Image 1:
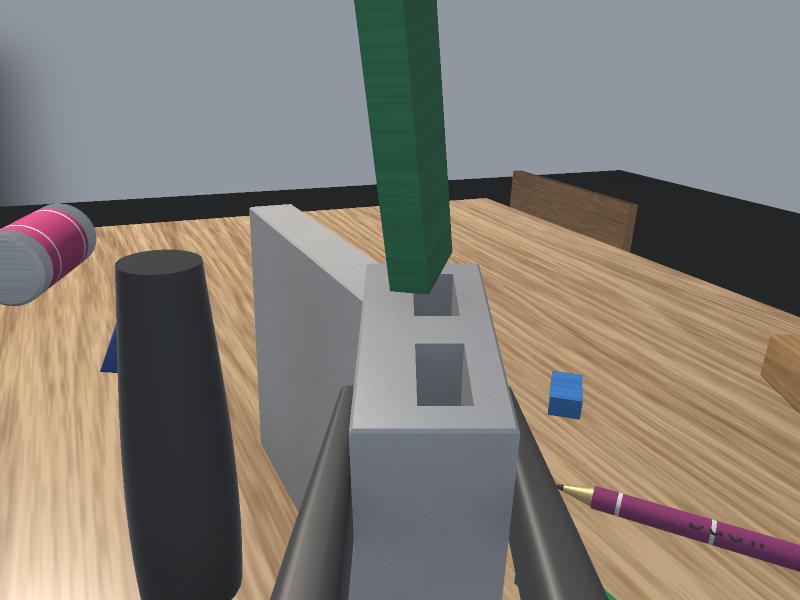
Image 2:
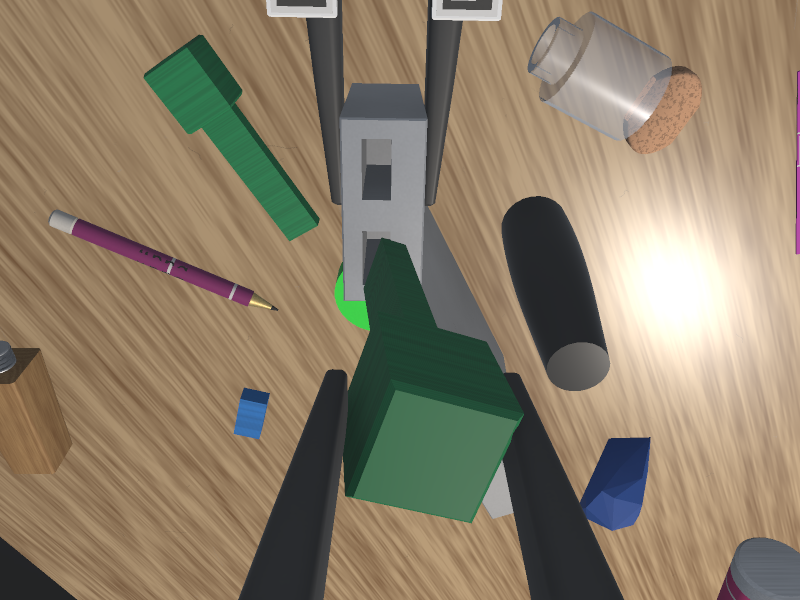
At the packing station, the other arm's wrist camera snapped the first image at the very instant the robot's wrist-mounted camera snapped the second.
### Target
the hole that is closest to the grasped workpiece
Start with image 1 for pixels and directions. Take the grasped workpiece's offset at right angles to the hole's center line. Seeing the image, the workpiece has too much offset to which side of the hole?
The left
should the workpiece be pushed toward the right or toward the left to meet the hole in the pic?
toward the right
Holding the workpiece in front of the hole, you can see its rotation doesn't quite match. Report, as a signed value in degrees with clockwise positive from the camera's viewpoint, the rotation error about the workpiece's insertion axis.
+19 degrees
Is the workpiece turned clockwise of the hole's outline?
Yes.
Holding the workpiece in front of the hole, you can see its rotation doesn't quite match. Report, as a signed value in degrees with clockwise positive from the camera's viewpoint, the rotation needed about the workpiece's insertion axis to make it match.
-19 degrees
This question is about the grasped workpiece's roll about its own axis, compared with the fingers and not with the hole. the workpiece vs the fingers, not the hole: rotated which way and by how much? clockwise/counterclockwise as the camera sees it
clockwise, 19°
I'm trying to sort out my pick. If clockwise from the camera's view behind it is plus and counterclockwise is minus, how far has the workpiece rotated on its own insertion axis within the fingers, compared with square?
19°
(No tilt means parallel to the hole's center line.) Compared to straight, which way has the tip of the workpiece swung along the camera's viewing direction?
Away from the camera
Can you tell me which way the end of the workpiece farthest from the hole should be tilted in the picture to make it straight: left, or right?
Right
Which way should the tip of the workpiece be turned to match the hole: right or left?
Left
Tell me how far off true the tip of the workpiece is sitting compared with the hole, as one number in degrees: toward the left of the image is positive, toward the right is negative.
-5°
